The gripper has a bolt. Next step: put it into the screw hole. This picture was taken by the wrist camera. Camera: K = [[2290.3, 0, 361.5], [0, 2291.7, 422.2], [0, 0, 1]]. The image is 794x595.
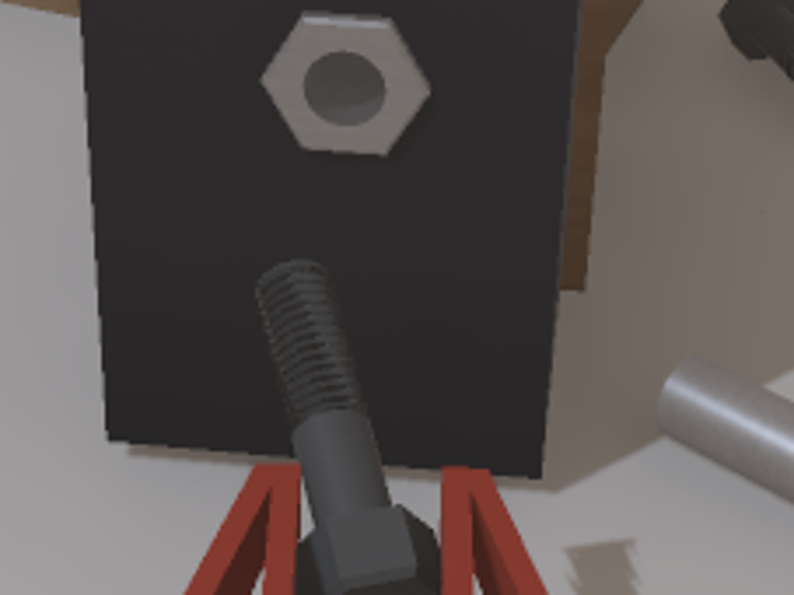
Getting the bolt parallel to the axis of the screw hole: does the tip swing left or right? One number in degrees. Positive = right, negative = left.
+24

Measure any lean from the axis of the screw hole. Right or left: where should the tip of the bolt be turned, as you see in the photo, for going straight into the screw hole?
right

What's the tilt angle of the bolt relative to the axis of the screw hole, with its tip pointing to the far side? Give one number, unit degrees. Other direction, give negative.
-18

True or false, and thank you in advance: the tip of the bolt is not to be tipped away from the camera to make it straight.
False
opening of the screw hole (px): [344, 89]
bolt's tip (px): [292, 282]
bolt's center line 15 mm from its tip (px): [335, 446]
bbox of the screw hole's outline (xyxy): [303, 51, 385, 126]
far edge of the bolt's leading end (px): [281, 305]
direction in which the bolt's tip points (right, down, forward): [-0.22, -0.83, 0.51]
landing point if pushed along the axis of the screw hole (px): [343, 94]
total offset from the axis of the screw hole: 0.5 mm
